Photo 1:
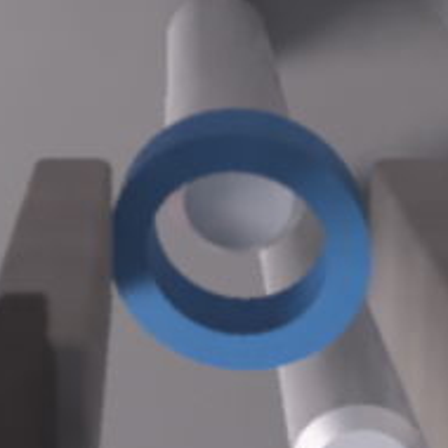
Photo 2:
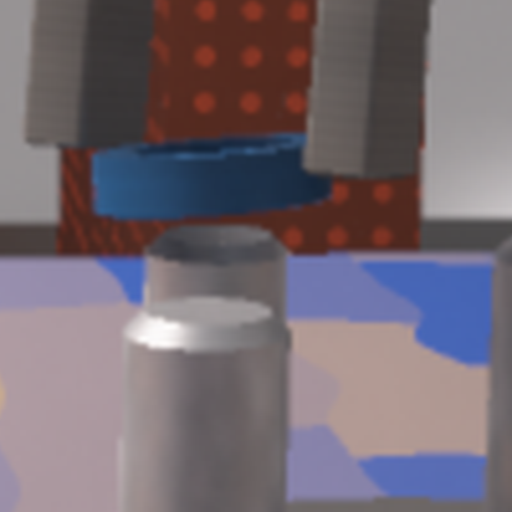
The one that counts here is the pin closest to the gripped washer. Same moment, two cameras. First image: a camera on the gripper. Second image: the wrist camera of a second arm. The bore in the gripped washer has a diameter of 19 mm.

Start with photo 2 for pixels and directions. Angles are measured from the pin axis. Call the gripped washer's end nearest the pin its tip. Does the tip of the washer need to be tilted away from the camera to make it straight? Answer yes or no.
yes
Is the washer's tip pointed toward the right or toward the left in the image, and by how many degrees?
Toward the right, 5°
